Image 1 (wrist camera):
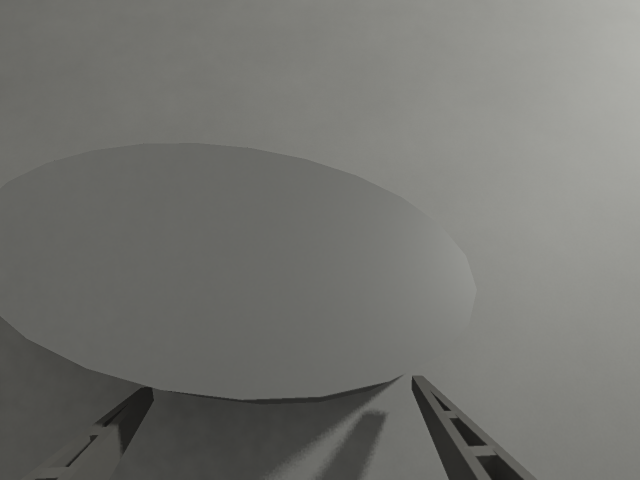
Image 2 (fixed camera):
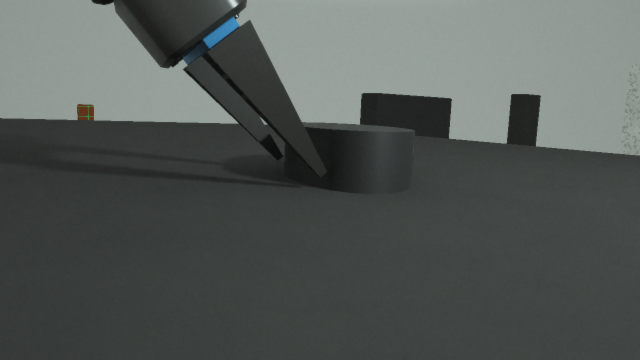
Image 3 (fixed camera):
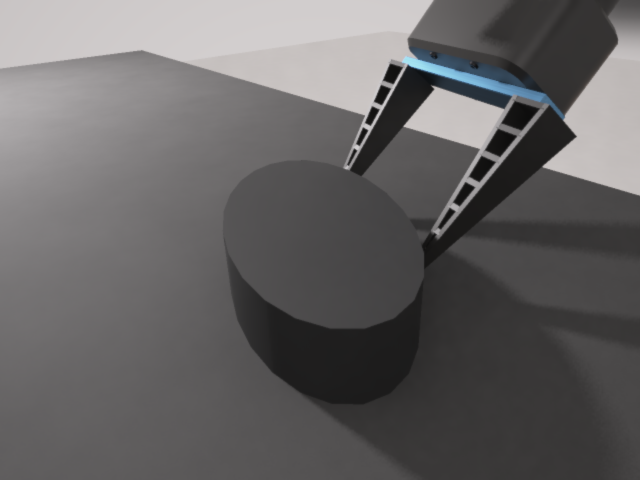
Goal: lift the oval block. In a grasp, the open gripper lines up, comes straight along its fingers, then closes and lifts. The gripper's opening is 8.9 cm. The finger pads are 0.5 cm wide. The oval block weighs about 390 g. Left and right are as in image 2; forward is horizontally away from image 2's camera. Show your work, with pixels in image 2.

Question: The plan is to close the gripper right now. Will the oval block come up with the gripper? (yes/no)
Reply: Open fingertips: [280, 158] and [321, 173]
Their height above the table: 1.0 cm
Way in: clear.
The fingers overlap it by 1.0 cm from their tips.
They only catch its edge, so the first finger pushes it aside.
Answer: no
